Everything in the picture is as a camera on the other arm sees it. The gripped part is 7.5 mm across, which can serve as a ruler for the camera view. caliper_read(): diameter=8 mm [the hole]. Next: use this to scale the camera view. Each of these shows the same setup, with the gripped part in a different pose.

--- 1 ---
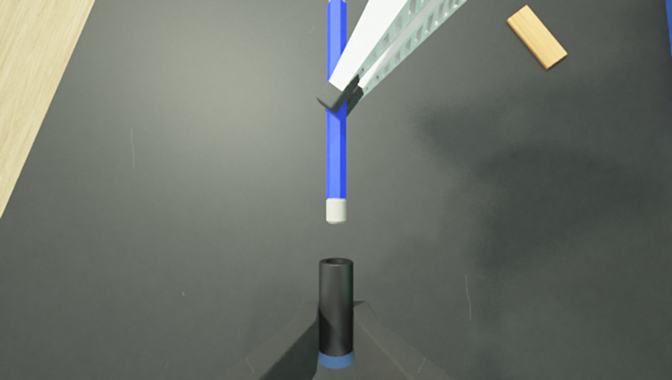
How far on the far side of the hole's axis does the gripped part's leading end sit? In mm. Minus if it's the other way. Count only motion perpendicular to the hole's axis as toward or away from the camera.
0

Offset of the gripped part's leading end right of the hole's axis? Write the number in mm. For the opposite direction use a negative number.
0

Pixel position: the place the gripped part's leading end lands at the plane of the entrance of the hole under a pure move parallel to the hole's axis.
[336, 261]

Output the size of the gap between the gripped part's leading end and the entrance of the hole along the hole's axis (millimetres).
14 mm

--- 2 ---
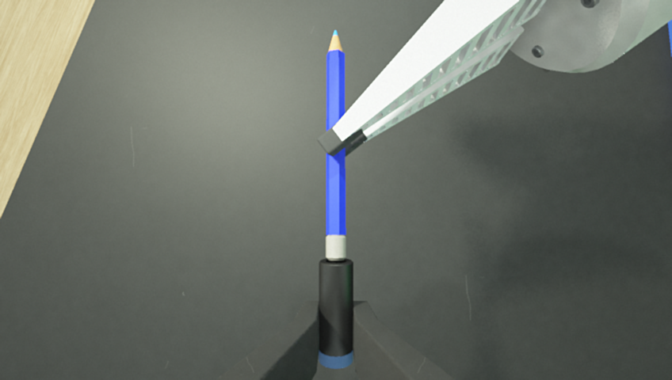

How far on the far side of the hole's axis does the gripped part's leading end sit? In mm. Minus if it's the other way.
0

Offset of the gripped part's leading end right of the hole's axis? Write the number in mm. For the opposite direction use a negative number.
0

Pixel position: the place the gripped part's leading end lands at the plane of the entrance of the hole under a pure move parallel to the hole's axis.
[336, 261]

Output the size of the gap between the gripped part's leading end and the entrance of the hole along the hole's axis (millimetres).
0 mm

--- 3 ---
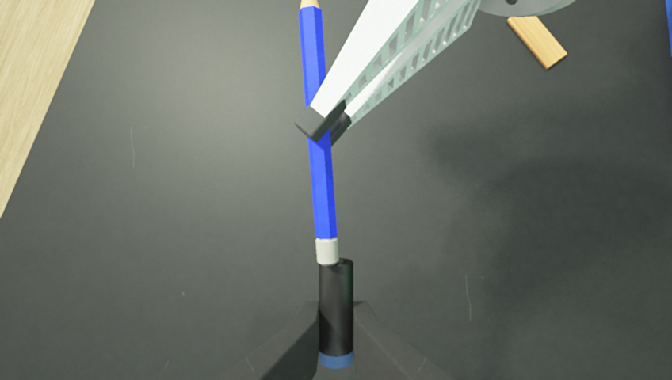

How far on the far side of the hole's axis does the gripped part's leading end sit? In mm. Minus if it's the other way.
-9

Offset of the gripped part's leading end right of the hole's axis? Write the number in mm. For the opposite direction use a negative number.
-3

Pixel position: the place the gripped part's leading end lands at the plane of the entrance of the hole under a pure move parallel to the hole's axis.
[328, 266]

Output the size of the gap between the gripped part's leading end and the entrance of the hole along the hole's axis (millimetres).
1 mm

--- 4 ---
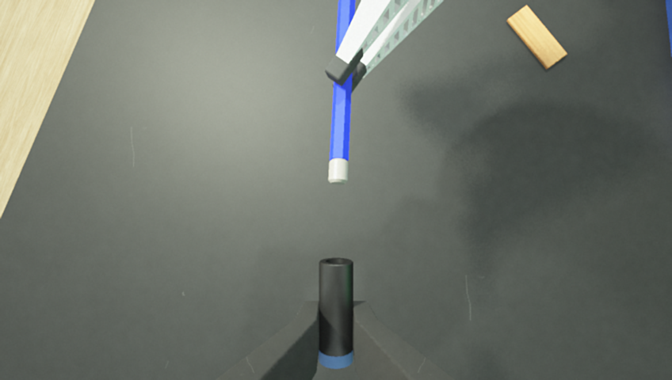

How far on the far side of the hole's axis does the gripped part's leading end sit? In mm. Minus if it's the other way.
+4

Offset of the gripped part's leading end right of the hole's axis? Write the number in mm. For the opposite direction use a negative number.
+1

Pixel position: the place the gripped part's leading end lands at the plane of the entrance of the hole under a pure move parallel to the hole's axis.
[337, 259]

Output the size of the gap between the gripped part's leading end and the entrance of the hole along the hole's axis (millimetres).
29 mm

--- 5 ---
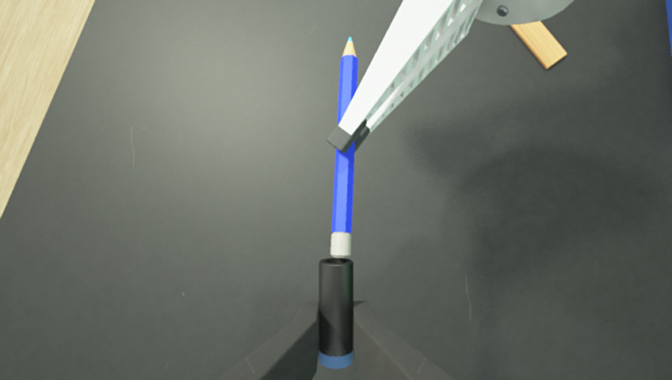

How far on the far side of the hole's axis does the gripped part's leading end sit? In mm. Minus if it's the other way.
-1

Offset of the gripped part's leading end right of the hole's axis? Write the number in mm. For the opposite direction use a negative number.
+2

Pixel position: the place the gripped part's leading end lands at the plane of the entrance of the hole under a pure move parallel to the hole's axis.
[340, 261]

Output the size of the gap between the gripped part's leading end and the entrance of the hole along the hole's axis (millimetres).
1 mm

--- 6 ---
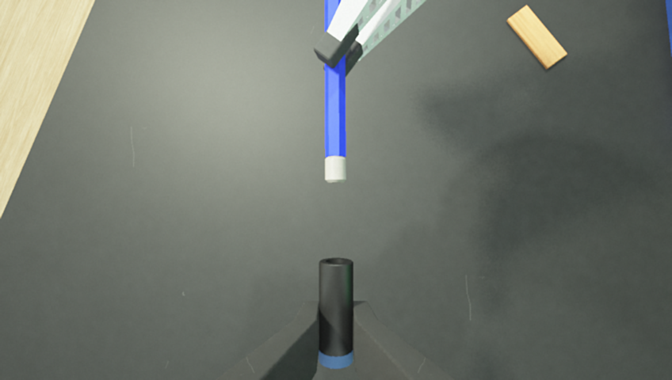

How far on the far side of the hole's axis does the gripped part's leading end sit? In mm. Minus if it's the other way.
-5

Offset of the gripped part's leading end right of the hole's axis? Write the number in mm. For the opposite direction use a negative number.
0

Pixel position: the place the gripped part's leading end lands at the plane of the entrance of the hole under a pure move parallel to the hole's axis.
[335, 264]

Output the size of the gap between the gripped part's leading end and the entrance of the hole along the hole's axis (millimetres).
29 mm

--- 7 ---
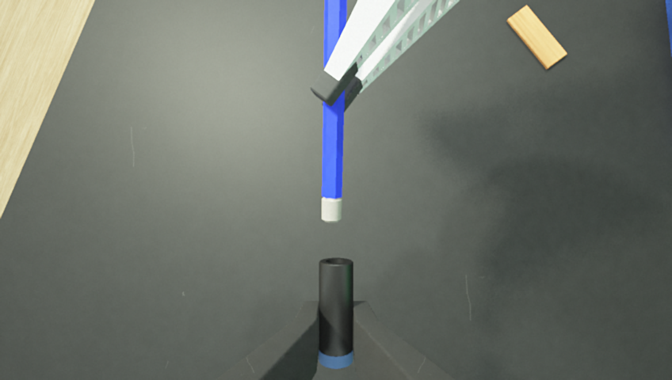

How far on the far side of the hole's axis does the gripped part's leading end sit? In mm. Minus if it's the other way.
+1

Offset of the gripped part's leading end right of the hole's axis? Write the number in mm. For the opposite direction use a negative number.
-2

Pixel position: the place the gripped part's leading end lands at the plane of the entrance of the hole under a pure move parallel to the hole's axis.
[331, 260]

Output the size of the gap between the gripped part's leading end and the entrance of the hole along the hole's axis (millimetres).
15 mm

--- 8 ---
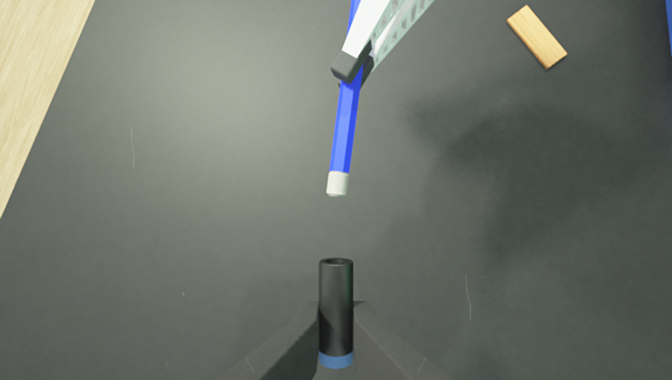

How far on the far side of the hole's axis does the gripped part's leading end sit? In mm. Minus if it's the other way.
0

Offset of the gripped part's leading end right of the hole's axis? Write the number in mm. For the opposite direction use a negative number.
0

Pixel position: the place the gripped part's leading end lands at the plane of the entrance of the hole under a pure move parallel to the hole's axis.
[335, 261]

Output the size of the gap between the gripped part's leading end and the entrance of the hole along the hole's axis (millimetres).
24 mm
